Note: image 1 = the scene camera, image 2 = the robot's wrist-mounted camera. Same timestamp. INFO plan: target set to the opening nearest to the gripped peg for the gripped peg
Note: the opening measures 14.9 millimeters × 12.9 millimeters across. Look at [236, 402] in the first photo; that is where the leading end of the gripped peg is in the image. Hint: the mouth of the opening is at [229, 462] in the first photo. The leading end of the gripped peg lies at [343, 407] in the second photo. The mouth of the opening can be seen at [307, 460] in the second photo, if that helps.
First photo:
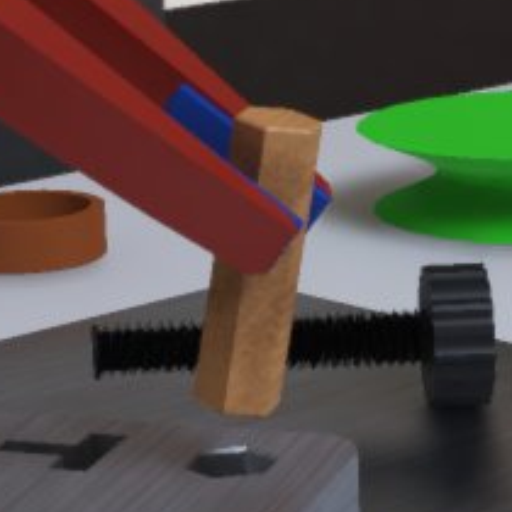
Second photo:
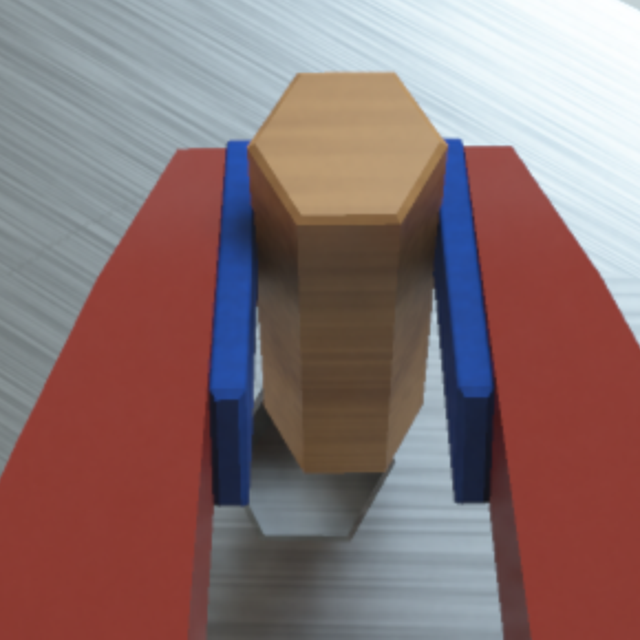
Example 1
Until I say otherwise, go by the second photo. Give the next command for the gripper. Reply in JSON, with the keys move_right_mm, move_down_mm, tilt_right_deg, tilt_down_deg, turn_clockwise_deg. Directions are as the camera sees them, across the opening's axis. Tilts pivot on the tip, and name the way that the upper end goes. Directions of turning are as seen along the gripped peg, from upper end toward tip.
{"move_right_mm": -3.5, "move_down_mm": 2.5, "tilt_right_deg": -1, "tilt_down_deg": 11, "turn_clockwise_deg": 2}
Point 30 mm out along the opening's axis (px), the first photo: [222, 276]
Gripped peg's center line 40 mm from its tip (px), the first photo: [273, 153]
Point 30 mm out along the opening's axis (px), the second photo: [296, 388]
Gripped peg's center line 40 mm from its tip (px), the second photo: [346, 181]
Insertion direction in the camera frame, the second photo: [0.02, 0.46, 0.89]
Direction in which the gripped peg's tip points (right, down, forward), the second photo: [0.00, 0.62, 0.78]
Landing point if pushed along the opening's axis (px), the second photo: [345, 432]
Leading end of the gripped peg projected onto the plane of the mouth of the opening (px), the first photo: [238, 470]
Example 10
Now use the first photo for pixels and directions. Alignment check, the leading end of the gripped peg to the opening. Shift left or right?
Left
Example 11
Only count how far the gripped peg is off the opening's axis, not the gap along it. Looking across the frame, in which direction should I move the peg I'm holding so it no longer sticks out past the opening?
To the left.
